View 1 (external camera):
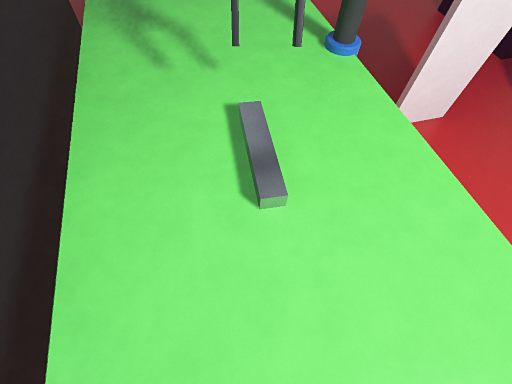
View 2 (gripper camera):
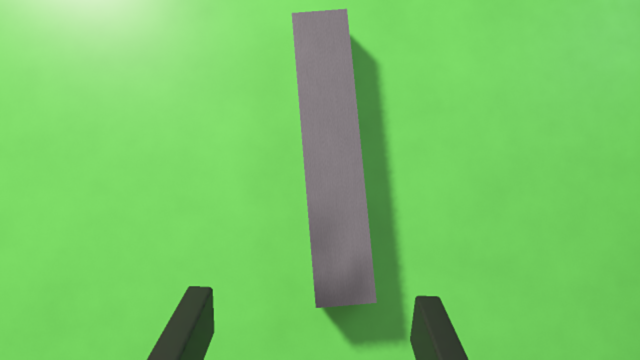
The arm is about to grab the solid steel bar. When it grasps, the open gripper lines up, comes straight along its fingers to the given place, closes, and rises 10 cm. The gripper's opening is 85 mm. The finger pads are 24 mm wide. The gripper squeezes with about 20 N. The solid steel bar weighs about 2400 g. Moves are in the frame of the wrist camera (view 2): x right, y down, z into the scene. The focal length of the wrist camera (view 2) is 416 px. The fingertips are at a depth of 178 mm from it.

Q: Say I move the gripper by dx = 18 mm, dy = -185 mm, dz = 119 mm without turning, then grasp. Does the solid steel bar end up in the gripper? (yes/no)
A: no

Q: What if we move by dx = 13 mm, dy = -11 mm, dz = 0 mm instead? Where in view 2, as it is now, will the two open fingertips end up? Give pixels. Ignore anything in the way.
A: [244, 284] and [442, 293]

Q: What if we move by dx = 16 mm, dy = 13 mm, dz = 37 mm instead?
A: [263, 312] and [427, 319]

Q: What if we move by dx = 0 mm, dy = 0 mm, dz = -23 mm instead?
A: [197, 330] and [426, 339]

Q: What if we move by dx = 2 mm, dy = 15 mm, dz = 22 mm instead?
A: [229, 327] and [405, 335]

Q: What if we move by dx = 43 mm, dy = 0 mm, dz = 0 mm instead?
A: [313, 310] and [511, 318]

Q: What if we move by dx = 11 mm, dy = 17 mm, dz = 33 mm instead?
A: [252, 322] and [419, 329]
